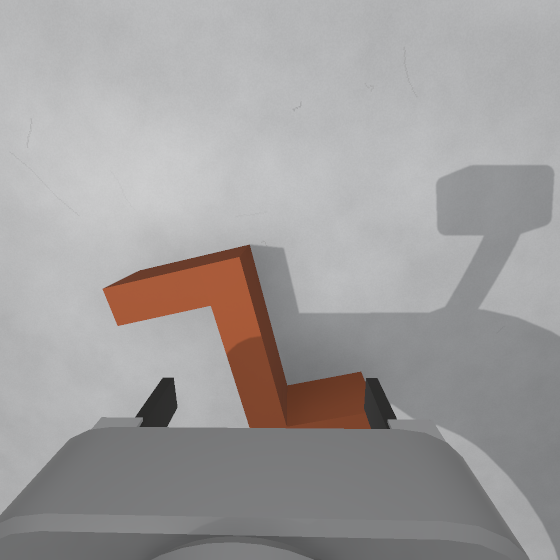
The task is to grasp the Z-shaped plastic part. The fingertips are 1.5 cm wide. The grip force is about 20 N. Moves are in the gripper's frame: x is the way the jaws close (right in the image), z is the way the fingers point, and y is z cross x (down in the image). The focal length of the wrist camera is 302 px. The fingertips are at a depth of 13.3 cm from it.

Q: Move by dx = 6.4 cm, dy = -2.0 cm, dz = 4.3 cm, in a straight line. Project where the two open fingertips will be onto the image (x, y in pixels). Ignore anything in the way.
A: [313, 312] and [465, 311]

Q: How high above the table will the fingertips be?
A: 0.5 cm

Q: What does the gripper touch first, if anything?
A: The Z-shaped plastic part

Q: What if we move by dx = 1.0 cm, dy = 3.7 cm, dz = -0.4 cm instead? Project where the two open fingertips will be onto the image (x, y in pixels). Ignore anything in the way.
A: [203, 465] and [383, 467]

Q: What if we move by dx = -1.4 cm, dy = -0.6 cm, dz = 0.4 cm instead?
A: [148, 373] and [330, 374]
